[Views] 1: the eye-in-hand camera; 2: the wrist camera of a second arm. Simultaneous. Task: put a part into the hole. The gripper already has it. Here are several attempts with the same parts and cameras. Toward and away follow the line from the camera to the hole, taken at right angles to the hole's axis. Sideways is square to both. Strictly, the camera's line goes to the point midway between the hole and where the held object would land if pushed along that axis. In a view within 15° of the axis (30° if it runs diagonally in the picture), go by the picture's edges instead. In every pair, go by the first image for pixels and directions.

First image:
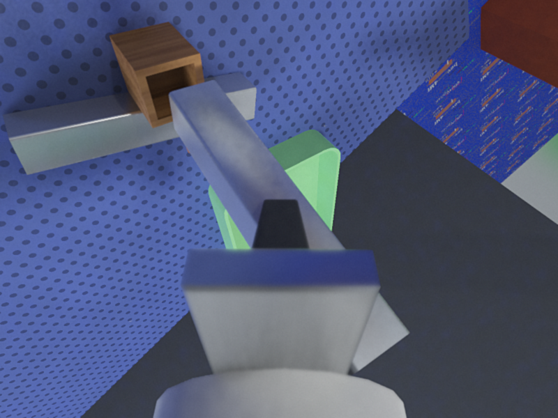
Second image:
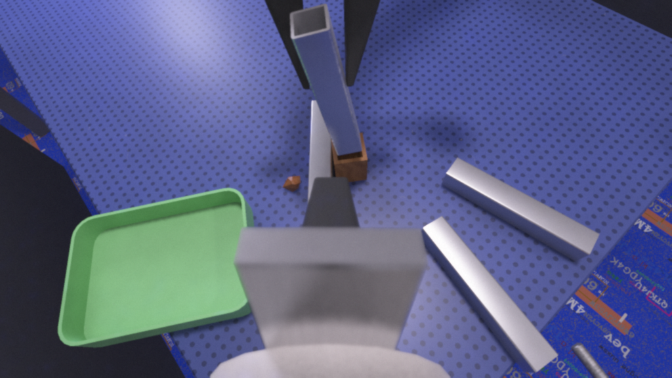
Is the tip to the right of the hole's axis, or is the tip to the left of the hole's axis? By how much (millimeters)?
2.7 mm right
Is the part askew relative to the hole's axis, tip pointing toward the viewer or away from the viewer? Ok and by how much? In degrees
7.5 degrees toward
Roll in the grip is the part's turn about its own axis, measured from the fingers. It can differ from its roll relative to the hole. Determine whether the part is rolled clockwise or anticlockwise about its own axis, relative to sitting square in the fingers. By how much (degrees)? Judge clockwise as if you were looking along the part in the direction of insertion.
0.0 degrees
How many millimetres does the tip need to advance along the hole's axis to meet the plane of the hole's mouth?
12.8 mm

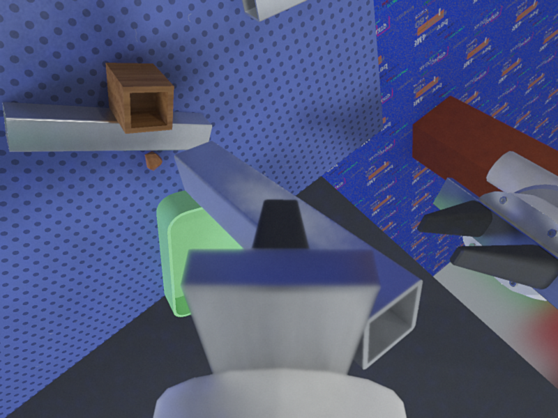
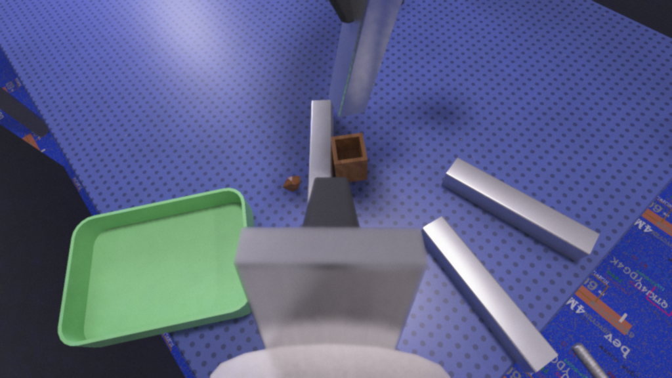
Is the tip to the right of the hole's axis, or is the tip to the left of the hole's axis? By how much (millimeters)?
2.8 mm right
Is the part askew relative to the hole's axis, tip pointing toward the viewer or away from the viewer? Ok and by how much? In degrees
10.5 degrees away
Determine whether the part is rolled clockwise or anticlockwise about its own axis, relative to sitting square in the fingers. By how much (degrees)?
0.3 degrees clockwise
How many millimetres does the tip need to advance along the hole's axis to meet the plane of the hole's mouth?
60.2 mm
